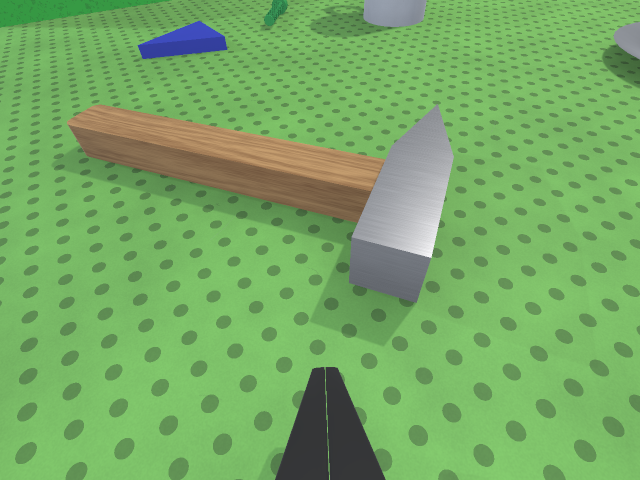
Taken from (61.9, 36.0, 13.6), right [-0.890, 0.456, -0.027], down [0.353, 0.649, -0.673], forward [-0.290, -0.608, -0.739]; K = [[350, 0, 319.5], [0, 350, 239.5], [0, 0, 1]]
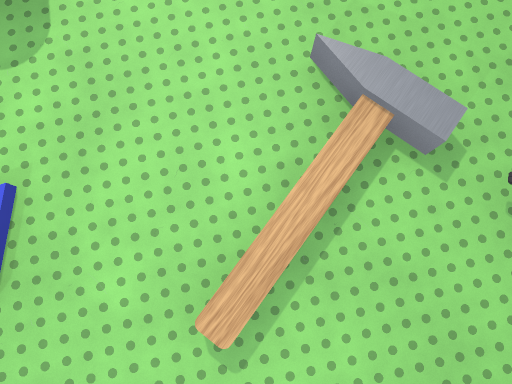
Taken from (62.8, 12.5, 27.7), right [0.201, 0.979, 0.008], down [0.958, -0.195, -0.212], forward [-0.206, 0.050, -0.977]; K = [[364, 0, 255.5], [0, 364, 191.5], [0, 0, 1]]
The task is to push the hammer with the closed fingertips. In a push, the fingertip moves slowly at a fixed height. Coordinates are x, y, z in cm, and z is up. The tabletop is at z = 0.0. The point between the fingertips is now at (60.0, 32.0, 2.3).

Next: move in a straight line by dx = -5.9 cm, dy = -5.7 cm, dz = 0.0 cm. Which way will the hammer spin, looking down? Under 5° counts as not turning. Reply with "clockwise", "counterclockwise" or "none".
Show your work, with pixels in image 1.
The push goes from (325, 374) to (379, 208).
In image 1, it goes mostly up.
The center of mass is at (386, 194). Projected to the push's height, it's at (388, 182).
The push's line passes through the center of mass.
Pushing up, through the center of mass, slides it with almost no turn.
Answer: none
